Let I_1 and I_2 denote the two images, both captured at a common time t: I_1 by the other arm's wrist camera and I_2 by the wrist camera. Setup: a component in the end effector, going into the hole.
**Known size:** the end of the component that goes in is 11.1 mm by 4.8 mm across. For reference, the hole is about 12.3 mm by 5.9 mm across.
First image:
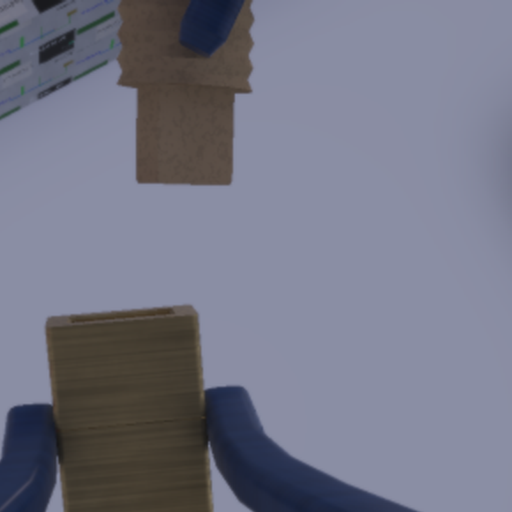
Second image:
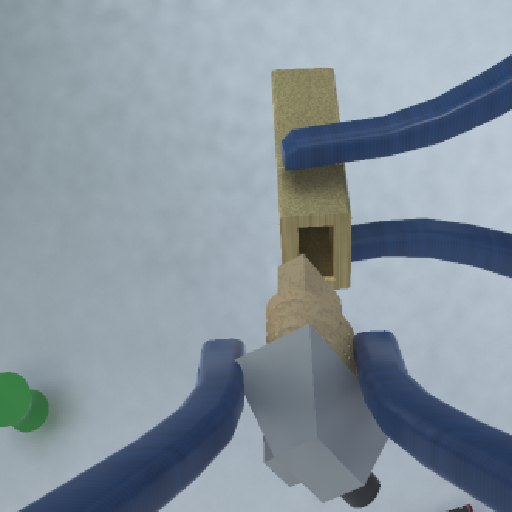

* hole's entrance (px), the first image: x=120, y=315
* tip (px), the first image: x=184, y=184
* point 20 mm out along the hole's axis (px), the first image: x=105, y=149
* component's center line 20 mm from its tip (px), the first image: x=187, y=14
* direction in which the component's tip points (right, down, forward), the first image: [-0.02, 0.98, 0.17]
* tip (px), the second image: x=309, y=281
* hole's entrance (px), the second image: x=316, y=254
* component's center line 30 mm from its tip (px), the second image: x=317, y=423
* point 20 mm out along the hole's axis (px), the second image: x=324, y=342
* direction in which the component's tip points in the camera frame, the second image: [-0.06, -0.71, 0.70]
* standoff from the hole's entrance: 15.1 mm
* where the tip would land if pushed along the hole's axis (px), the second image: x=304, y=215
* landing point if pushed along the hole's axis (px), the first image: x=194, y=307

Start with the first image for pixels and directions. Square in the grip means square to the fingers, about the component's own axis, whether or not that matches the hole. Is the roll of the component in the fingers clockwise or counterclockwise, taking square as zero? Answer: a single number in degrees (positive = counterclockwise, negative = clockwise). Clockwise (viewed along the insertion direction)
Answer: 31

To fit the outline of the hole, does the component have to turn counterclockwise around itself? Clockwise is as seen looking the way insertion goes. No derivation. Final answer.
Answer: no

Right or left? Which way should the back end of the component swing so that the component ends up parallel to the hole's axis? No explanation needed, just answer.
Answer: left

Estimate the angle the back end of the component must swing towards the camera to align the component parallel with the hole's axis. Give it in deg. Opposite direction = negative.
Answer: 1

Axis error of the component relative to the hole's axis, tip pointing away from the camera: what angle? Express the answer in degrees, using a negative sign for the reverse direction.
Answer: -1

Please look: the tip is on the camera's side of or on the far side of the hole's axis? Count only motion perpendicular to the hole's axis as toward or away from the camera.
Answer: far side

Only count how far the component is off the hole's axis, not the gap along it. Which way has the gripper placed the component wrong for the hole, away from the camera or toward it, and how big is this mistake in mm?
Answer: Away from the camera, 2.3 mm.

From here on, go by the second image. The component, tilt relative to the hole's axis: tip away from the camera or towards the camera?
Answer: away

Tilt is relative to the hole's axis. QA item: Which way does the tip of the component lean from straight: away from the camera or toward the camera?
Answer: The tip leans 6° away from the camera.
